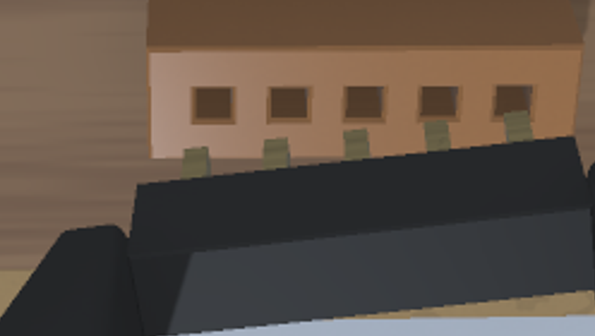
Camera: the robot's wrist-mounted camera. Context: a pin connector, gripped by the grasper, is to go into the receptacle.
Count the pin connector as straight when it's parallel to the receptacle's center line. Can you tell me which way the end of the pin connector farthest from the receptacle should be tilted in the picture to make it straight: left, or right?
Right
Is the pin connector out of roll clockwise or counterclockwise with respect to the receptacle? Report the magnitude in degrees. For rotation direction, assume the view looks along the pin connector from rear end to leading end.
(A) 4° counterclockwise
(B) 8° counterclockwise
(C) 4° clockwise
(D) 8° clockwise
B
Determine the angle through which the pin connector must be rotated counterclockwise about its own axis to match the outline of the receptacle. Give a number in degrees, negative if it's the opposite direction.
-8
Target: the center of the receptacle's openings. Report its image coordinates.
[364, 104]
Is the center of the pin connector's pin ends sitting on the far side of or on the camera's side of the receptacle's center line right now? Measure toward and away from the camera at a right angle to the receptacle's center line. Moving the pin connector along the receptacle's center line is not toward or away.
Camera's side
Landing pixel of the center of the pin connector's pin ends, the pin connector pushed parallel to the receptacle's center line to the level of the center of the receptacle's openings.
[348, 77]
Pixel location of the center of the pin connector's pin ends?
[356, 140]
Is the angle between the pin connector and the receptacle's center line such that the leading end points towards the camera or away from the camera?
Away
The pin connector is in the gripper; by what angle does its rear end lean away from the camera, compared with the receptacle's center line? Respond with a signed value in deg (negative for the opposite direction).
-5
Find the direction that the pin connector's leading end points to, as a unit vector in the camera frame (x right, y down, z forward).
[-0.02, -0.43, 0.90]
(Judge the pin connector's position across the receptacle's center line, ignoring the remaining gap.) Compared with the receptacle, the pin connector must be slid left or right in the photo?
Right
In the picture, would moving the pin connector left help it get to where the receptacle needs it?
No
